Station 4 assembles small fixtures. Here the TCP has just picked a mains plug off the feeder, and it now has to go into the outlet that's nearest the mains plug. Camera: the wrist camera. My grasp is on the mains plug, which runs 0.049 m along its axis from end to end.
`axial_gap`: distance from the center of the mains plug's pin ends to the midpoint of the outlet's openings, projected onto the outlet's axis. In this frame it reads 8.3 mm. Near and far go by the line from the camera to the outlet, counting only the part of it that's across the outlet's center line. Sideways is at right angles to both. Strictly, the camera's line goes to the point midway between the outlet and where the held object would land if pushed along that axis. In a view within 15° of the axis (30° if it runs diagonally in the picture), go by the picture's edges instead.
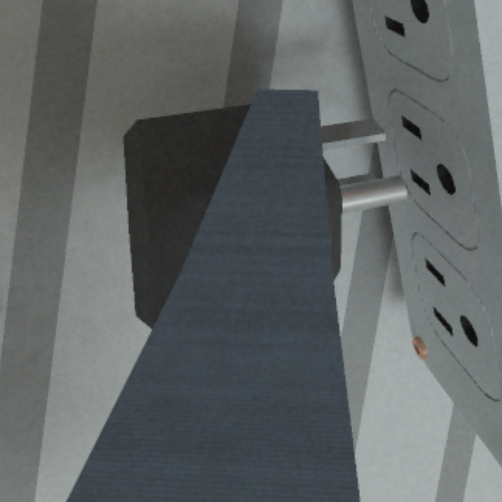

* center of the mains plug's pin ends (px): (390,170)
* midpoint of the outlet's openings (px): (429,165)
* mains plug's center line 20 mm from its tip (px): (292,188)
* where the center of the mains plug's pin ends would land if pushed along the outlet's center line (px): (426,156)
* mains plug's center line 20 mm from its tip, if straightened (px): (296,208)

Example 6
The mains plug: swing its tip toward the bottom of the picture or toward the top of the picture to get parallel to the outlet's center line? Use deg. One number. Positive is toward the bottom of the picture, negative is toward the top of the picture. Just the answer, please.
-10.4

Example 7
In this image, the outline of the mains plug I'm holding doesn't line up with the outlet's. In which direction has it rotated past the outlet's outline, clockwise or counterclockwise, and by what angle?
Clockwise, 5.5°.

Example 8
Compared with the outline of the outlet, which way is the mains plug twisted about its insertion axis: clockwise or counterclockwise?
It's twisted clockwise.
